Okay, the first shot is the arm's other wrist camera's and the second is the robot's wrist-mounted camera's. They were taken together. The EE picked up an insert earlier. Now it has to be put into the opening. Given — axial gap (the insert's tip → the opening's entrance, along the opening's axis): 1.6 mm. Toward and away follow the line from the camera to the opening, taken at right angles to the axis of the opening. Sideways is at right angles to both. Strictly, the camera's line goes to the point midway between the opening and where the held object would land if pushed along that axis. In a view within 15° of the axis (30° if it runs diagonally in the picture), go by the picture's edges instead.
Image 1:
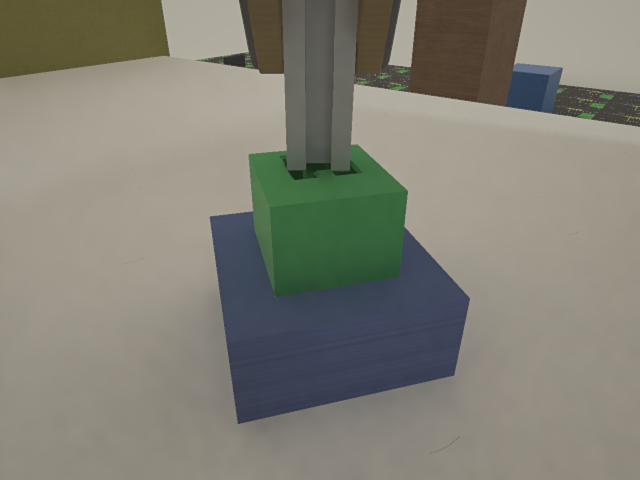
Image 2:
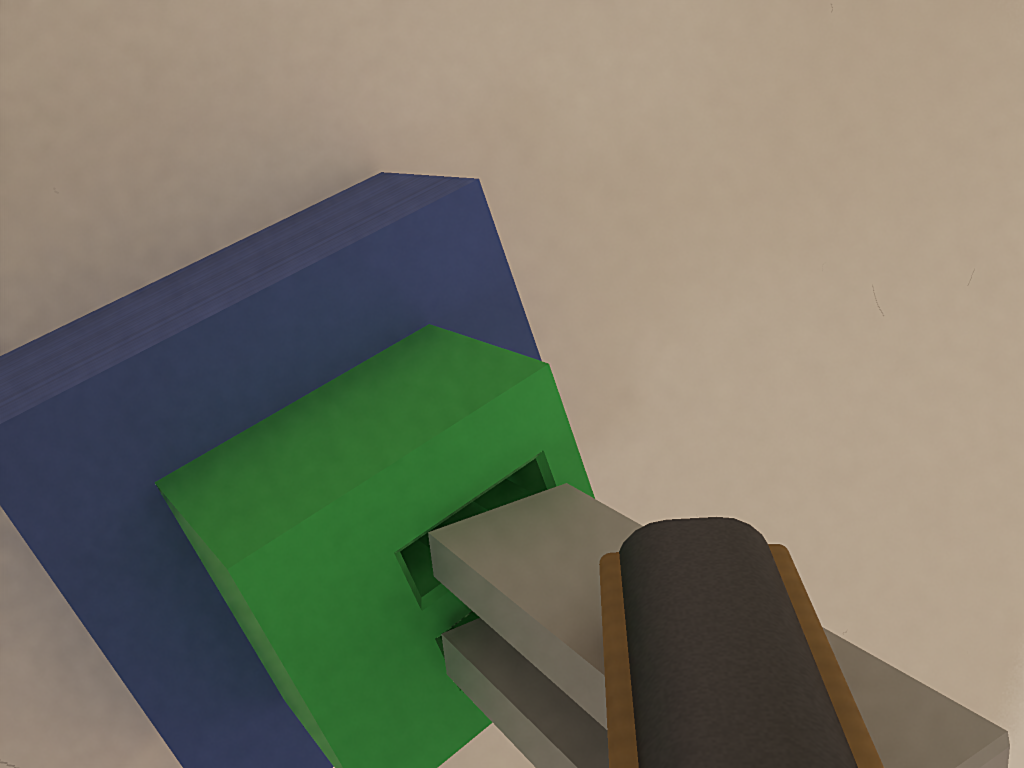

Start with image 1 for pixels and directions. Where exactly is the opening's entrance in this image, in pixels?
[319, 163]
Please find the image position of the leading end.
[318, 160]
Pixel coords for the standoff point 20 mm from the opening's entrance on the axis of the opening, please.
[318, 106]
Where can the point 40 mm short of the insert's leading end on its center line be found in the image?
[319, 36]
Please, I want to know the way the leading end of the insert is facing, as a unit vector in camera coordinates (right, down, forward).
[-0.01, 0.84, 0.54]
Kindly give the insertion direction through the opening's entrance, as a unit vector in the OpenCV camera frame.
[0.00, 0.87, 0.50]
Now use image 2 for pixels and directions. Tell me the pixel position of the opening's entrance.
[501, 571]
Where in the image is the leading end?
[504, 575]
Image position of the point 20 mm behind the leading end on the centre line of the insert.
[595, 645]
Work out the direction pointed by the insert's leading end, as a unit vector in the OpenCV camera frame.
[-0.52, -0.23, 0.82]
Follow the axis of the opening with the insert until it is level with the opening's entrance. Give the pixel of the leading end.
[498, 570]
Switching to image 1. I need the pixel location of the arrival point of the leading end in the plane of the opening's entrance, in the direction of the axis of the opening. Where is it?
[318, 164]
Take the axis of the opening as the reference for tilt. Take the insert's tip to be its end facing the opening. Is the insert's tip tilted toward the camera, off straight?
No.
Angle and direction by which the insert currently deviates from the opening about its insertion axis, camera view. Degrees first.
15° clockwise
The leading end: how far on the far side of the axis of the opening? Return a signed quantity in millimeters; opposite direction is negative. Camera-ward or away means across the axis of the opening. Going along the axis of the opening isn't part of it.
-0.5
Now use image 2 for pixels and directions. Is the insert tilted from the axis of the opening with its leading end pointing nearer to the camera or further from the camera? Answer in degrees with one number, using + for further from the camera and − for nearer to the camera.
1
